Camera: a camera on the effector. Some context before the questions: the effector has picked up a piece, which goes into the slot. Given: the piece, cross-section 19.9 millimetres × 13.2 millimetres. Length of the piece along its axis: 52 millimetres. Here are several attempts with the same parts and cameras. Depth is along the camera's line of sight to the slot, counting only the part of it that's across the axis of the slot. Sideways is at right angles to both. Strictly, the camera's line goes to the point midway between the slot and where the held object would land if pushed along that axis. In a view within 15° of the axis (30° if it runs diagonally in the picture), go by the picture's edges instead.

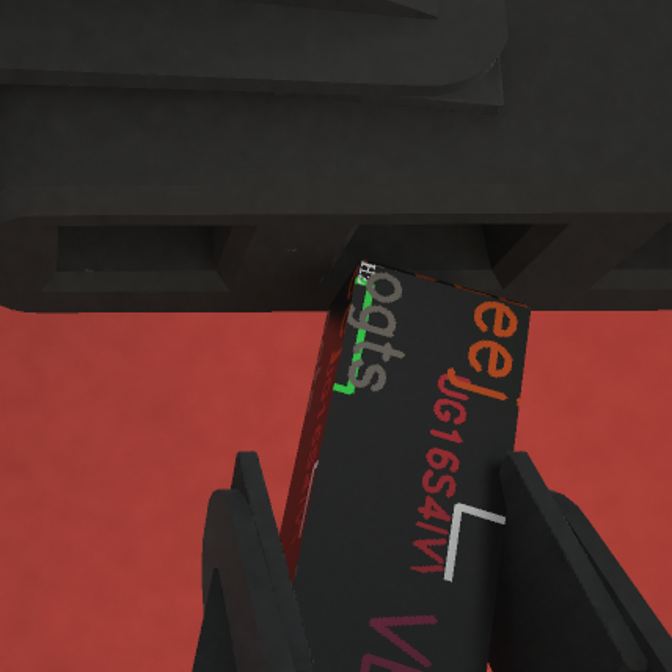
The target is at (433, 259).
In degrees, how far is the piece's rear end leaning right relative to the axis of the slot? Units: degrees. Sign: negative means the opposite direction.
-16
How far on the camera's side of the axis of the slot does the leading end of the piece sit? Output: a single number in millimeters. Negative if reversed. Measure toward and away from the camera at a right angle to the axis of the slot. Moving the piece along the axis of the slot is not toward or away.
-1.3
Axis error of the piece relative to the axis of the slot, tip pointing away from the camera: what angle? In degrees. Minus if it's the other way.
+8
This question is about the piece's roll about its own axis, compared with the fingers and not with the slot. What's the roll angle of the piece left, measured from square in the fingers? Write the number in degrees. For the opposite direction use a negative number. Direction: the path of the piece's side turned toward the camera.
0
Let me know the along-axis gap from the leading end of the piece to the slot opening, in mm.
4.8

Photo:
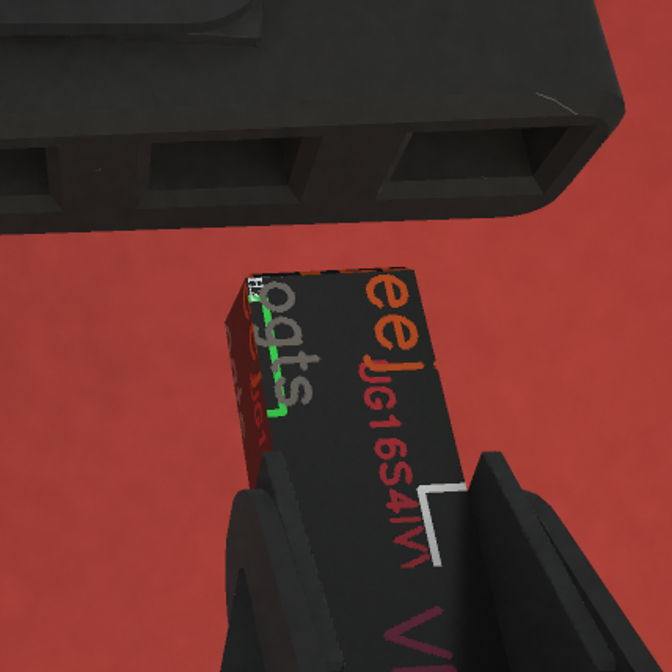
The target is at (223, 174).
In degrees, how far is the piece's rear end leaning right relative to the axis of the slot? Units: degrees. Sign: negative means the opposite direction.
+3
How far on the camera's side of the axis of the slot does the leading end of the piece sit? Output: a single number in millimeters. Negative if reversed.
+9.6
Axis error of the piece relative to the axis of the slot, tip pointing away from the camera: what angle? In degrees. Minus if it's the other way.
-1
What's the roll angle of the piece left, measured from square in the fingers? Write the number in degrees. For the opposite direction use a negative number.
0
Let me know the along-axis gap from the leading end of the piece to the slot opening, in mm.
24.0
